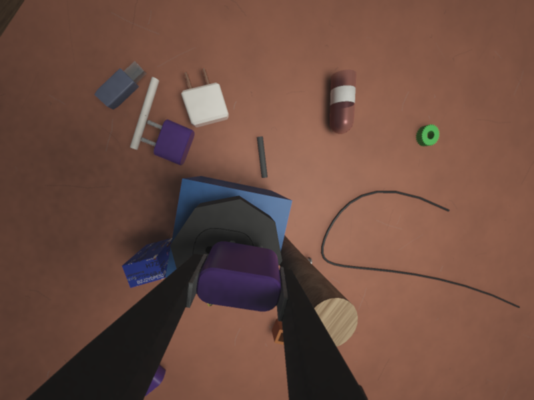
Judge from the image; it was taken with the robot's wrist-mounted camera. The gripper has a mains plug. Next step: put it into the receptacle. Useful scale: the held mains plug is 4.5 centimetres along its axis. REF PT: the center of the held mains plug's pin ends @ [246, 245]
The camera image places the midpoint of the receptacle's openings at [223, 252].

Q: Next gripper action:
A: Swing the mains plug's tail end 8.5 degrees to the right and 7.9 degrees nearer to the camera, pivoting on its tip. Shift the mains plug 15.4 mm to the left and 4.5 mm further from the camera. Then guide it straight in.
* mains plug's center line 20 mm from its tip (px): [243, 261]
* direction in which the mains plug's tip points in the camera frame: [-0.02, -0.27, 0.96]
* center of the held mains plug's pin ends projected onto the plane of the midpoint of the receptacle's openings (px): [246, 244]
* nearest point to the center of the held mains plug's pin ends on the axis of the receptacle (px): [223, 253]
